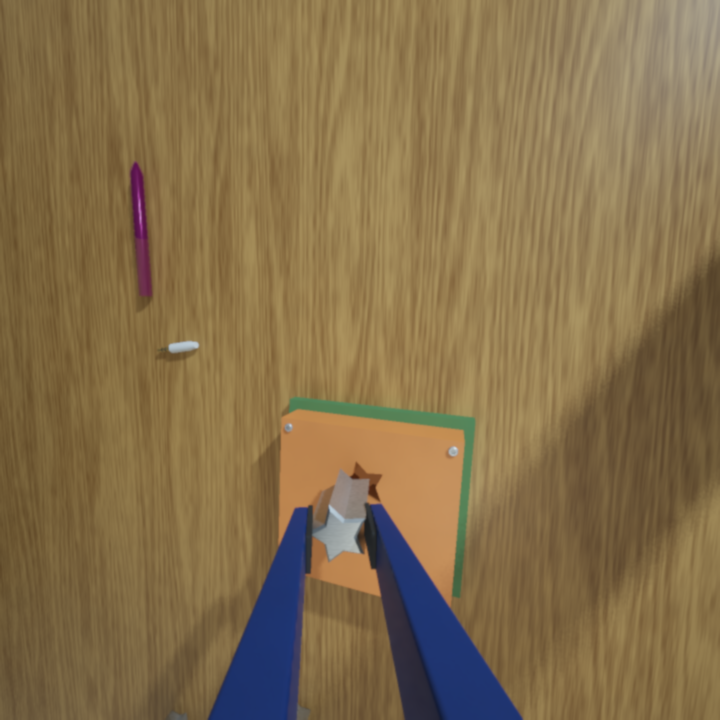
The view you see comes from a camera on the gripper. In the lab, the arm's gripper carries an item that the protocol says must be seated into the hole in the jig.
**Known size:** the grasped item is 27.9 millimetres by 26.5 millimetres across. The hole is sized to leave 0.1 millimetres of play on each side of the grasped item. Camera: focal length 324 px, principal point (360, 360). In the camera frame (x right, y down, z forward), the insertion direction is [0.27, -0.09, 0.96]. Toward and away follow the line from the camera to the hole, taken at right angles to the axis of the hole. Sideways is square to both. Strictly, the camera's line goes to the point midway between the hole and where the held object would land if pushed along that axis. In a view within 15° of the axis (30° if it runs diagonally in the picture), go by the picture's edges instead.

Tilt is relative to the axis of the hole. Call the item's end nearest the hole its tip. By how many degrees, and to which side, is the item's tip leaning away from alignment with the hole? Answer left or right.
10 degrees, left
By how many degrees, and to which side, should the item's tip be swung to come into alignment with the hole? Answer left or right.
10 degrees, right
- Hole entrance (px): (362, 485)
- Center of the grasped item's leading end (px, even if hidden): (348, 491)
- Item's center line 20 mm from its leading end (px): (343, 511)
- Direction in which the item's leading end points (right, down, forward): [0.07, -0.10, 0.99]
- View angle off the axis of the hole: 30°
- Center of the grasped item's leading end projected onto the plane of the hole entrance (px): (353, 482)
